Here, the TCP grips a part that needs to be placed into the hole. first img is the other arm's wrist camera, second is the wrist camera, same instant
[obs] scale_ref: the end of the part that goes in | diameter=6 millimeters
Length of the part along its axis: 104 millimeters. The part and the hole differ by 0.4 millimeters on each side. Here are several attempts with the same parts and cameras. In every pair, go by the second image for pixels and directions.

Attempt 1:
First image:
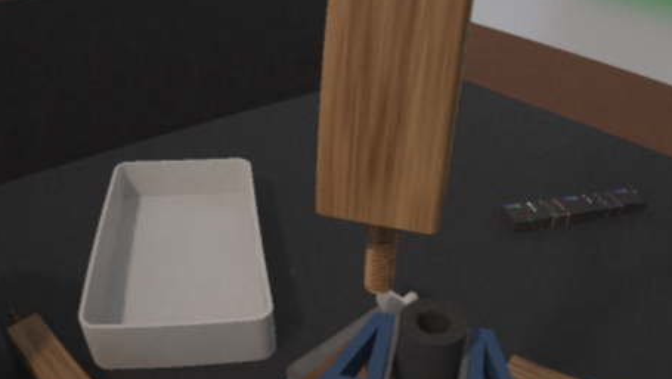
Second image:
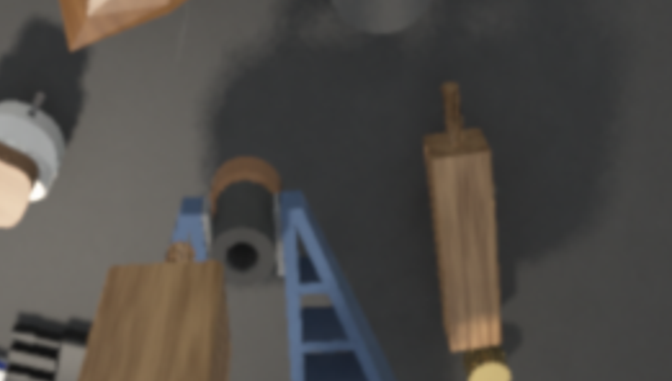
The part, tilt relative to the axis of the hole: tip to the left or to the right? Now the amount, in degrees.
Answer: 0°
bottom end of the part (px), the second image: (181, 253)
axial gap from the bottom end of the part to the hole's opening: 3.6 mm

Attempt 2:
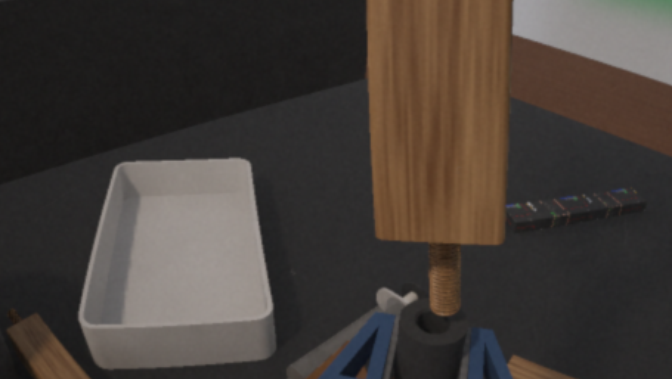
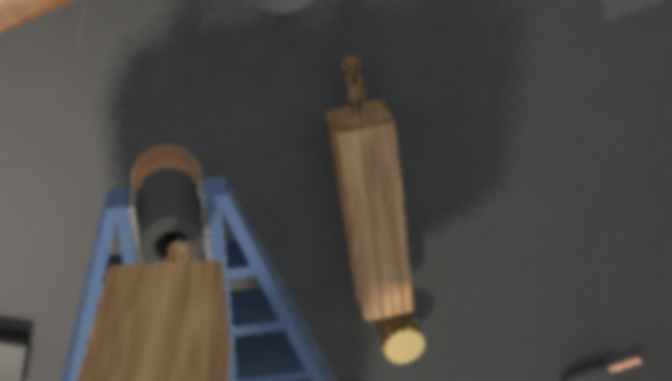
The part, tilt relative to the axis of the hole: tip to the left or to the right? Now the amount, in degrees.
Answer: 8° right
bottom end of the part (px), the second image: (181, 253)
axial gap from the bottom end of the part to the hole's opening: 3.8 mm

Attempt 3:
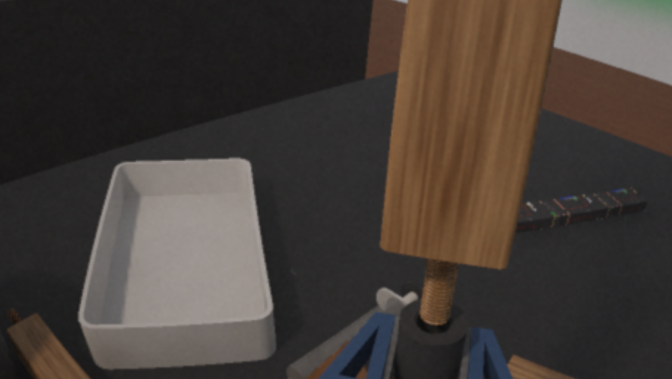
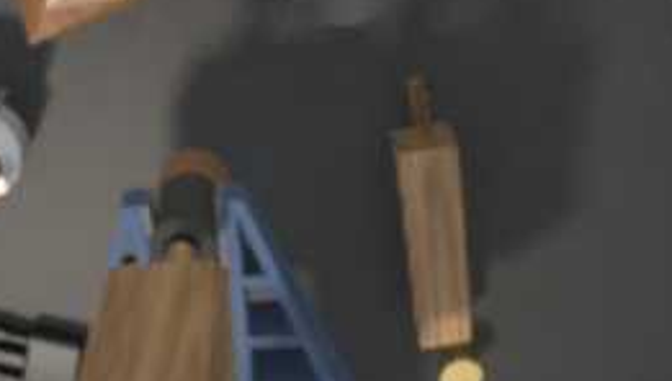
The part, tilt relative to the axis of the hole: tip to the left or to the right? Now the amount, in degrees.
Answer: 0°
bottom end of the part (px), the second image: (181, 253)
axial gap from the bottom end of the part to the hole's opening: 1.5 mm
